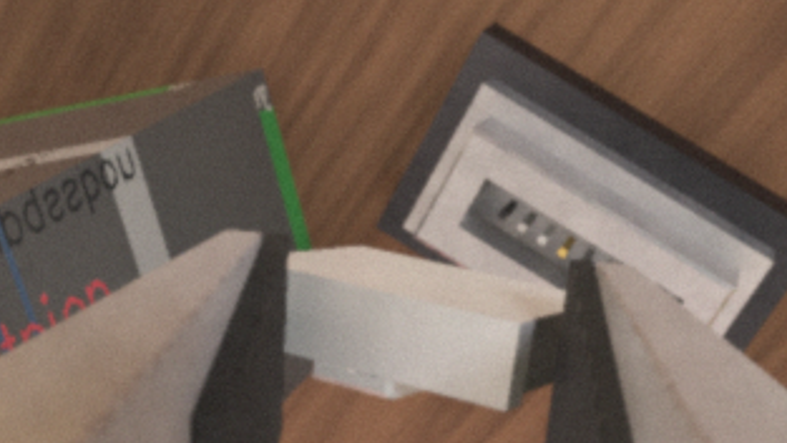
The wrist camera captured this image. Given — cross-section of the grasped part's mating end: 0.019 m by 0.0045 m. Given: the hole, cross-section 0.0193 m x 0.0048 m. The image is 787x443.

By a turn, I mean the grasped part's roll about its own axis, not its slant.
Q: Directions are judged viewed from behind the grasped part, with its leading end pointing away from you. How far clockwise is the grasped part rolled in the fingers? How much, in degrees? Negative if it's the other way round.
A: 4
